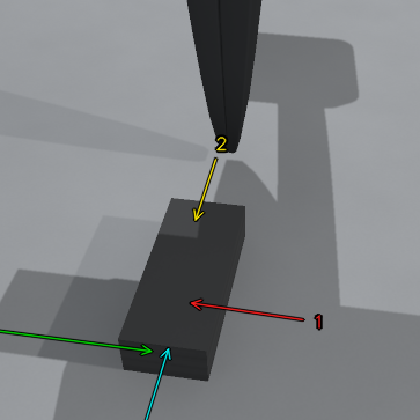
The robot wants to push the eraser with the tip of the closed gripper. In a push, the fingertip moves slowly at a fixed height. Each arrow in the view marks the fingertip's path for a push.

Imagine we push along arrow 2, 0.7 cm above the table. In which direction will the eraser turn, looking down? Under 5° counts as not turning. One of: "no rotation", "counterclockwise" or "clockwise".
no rotation
